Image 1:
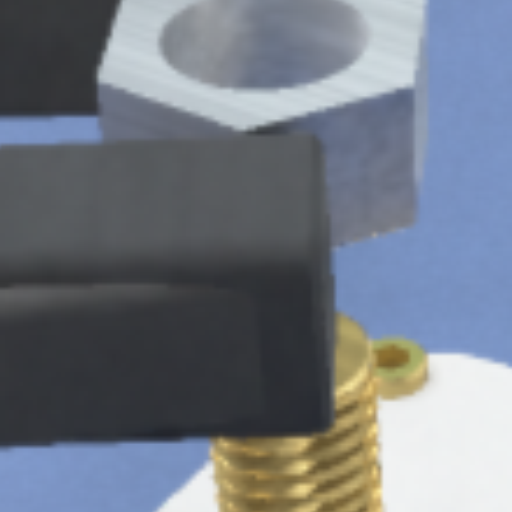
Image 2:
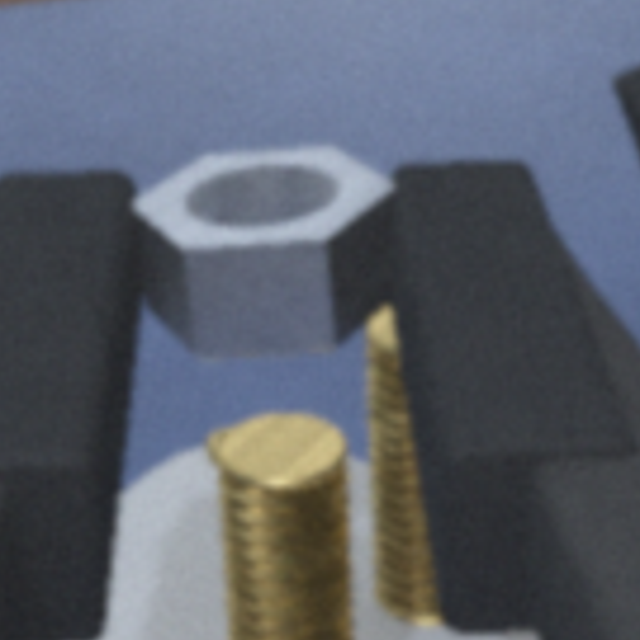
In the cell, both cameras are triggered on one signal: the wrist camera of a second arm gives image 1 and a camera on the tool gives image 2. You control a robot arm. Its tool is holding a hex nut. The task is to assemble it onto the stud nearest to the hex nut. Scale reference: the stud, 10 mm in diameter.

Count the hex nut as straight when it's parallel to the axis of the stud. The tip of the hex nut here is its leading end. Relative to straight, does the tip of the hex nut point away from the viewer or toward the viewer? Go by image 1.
toward
